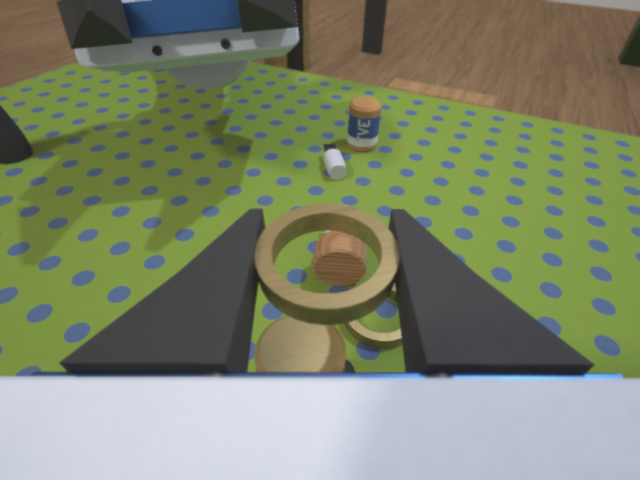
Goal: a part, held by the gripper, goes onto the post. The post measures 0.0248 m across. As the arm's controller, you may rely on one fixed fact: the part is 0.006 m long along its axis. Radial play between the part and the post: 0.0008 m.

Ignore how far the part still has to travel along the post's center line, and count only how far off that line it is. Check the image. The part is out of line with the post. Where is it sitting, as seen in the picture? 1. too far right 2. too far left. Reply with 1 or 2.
1
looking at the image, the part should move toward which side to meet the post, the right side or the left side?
the left side
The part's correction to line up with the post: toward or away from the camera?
Toward
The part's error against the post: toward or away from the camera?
Away
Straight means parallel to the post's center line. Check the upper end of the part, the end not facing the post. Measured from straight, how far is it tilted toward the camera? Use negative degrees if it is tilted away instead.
2.2°
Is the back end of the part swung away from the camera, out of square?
No
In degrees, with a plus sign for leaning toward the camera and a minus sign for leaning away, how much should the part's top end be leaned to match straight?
-2.2°
